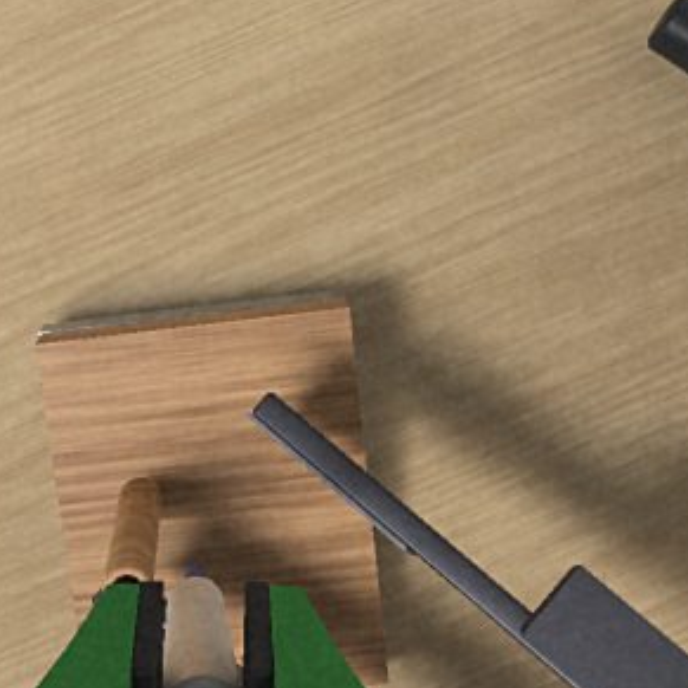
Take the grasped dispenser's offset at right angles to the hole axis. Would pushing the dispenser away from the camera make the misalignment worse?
No
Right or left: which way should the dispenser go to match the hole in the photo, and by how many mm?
Left, 10.0 mm
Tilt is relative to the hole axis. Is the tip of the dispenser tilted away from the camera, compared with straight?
Yes
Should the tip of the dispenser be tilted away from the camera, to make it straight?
No
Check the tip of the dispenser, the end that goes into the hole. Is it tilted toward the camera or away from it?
Away from it
